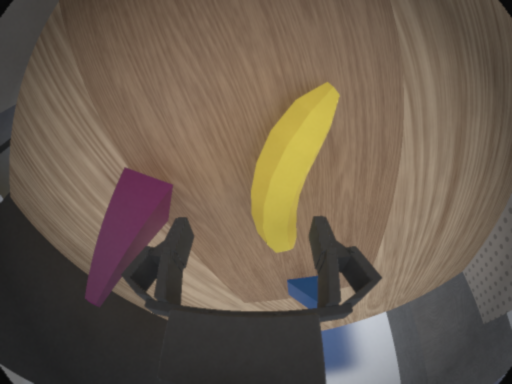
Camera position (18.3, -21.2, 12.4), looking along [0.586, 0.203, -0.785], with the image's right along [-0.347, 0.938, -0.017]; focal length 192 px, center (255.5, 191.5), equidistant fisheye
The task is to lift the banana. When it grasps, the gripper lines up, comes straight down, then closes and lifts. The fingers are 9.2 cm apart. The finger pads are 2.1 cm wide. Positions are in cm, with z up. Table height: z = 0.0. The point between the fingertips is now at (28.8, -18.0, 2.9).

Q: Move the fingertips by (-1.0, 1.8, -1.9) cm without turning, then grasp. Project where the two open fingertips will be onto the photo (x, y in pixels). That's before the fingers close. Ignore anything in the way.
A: (219, 208) and (329, 206)

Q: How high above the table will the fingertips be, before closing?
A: 1.0 cm

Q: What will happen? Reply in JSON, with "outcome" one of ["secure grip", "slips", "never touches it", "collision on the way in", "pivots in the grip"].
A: {"outcome": "secure grip"}
